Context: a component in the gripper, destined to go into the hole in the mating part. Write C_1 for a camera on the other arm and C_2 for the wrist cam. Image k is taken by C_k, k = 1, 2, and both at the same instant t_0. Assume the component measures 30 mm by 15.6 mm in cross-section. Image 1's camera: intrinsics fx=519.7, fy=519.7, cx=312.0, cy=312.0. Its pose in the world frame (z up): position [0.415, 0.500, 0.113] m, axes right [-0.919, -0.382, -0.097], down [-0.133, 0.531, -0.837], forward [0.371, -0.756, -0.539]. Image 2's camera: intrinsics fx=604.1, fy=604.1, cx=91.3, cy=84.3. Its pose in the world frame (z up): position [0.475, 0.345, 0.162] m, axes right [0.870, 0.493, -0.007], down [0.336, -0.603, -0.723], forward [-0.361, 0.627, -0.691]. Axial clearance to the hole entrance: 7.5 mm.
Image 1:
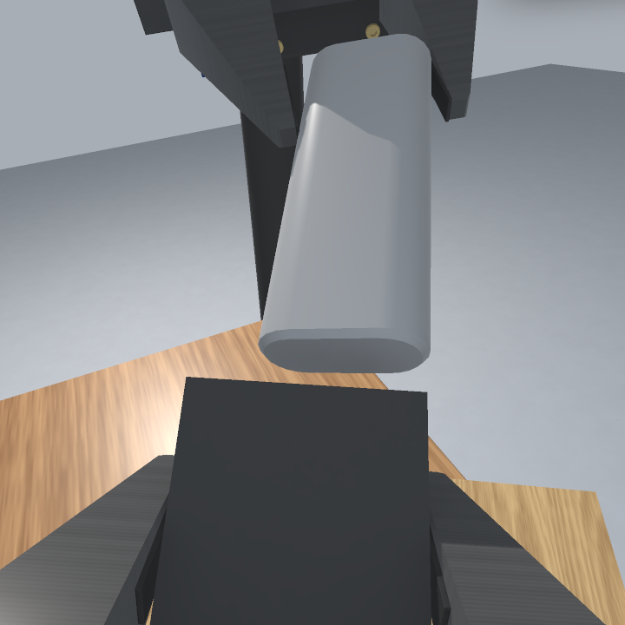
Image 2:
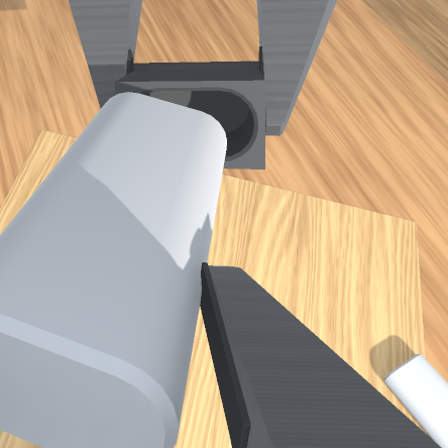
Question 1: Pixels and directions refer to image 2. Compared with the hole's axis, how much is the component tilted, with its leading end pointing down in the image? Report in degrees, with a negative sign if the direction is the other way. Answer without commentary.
-10
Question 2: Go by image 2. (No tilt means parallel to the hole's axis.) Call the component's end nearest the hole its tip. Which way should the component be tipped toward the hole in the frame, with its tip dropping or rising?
dropping
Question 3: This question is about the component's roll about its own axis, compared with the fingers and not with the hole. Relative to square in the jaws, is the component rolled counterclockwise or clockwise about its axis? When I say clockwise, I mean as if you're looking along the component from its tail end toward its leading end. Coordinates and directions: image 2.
Clockwise
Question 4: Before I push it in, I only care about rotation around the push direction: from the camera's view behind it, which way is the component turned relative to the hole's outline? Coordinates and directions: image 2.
Clockwise
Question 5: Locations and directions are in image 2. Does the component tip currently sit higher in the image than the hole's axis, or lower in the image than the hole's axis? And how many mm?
Lower, 0.4 mm
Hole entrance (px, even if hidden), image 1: (305, 398)
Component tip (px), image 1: (341, 356)
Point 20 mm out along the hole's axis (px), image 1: (313, 287)
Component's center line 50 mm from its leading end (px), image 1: (361, 153)
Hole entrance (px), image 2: (188, 124)
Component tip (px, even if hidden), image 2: (162, 131)
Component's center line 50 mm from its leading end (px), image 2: (110, 245)
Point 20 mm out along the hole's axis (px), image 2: (182, 141)
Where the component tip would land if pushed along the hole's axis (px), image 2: (165, 125)
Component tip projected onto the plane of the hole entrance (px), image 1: (339, 400)
